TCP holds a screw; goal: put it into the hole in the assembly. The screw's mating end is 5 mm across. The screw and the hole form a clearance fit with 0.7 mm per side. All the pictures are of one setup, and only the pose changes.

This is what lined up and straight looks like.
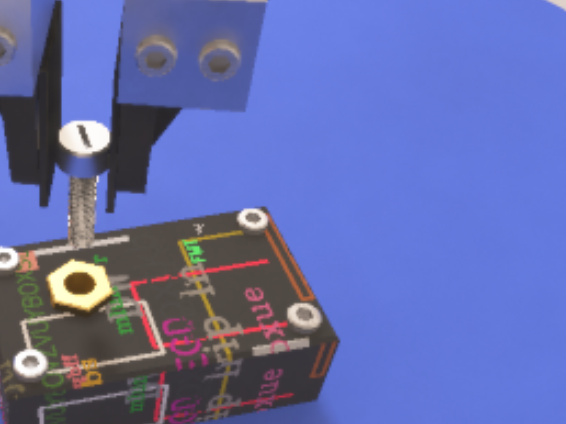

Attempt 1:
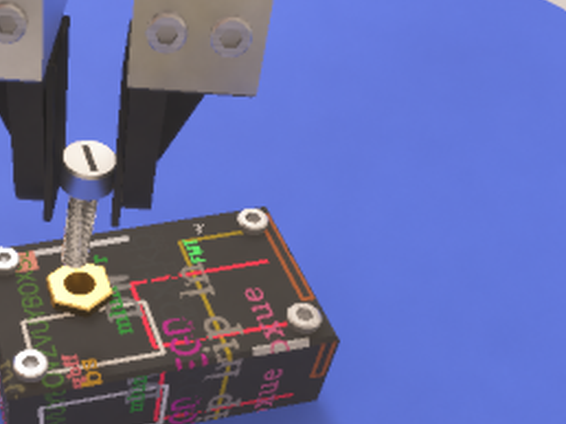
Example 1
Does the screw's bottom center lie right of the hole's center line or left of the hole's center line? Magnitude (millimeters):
left, 1.1 mm
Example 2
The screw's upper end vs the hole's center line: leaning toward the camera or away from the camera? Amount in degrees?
toward, 1°
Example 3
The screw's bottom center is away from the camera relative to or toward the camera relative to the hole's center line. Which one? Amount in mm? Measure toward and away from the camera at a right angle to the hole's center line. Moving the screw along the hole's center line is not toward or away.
toward, 4.8 mm
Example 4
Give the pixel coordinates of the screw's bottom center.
[74, 259]
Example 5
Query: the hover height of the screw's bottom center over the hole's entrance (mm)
11.7 mm

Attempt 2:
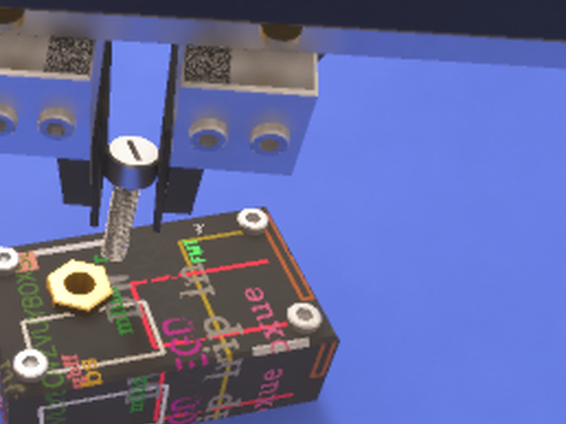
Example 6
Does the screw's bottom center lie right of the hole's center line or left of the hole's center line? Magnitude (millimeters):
right, 6.3 mm
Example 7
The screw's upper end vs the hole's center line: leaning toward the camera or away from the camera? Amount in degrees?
away, 4°
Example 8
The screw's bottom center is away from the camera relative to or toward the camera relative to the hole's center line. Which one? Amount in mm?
away, 2.8 mm
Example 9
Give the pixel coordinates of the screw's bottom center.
[113, 254]
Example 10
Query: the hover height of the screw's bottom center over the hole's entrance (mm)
5.7 mm

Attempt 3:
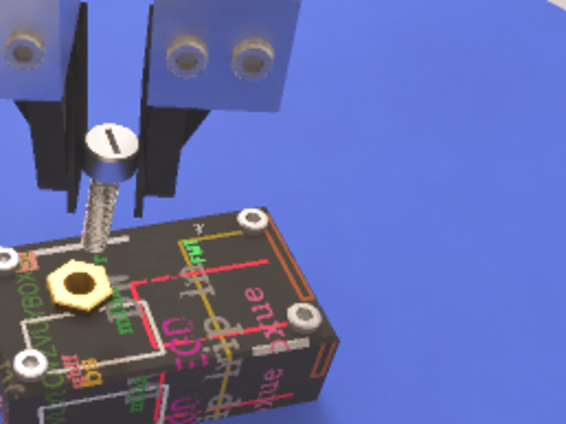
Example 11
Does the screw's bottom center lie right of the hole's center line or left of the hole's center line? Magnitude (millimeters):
right, 2.4 mm
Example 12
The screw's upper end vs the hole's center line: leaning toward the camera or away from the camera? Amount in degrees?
toward, 1°
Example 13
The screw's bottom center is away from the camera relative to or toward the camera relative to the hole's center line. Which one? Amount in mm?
toward, 2.2 mm
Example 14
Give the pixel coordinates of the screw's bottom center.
[93, 244]
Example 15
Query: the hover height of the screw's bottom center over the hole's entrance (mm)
13.2 mm

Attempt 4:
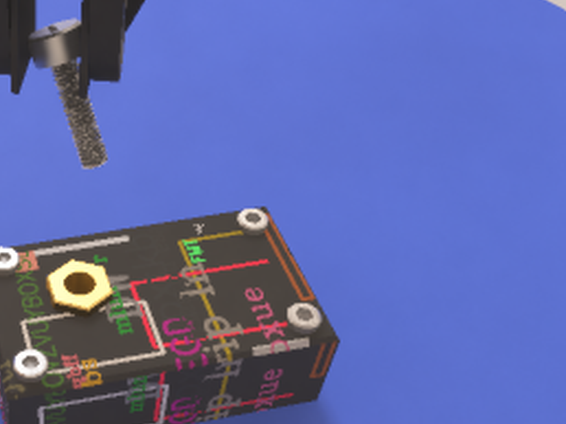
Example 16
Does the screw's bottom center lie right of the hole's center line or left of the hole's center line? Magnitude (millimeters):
right, 2.0 mm
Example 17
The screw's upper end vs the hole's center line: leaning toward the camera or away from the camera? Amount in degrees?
away, 21°
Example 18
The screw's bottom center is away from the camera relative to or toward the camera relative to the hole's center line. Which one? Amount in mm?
away, 4.1 mm
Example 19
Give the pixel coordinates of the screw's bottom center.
[95, 163]
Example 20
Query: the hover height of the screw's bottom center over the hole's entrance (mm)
27.0 mm
